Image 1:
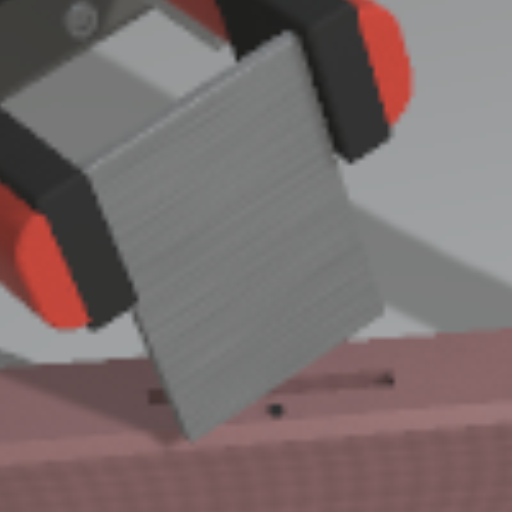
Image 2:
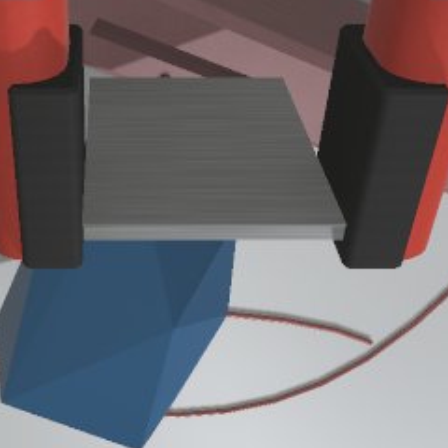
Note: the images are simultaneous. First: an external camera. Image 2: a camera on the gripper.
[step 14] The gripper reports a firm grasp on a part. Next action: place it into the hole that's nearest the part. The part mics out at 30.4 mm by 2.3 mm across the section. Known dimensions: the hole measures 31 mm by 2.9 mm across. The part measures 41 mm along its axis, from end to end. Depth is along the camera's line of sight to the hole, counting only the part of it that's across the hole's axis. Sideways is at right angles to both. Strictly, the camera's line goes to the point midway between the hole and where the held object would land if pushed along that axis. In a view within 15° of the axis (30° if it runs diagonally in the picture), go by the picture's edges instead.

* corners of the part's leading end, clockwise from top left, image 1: (182, 436), (375, 306), (385, 314), (192, 445)
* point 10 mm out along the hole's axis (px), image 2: (194, 94)

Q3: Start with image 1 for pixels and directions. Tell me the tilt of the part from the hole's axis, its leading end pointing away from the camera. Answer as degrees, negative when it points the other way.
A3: -3
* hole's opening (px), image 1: (271, 387)
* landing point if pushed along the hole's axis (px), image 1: (285, 397)
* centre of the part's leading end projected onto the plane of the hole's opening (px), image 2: (179, 70)
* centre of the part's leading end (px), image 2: (186, 84)

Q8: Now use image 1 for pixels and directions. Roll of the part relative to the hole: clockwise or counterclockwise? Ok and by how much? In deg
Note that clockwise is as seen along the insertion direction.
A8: counterclockwise, 27°

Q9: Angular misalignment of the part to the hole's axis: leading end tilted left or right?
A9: right
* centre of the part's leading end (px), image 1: (285, 374)

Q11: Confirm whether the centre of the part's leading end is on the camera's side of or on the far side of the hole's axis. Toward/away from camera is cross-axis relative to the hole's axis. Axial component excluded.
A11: camera's side
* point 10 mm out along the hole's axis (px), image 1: (270, 328)
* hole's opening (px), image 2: (178, 58)
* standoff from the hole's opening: 4 mm
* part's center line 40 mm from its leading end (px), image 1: (188, 110)

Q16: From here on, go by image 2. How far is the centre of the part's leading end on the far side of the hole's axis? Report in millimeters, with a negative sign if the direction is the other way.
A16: 2

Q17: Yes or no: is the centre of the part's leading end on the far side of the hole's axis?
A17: yes
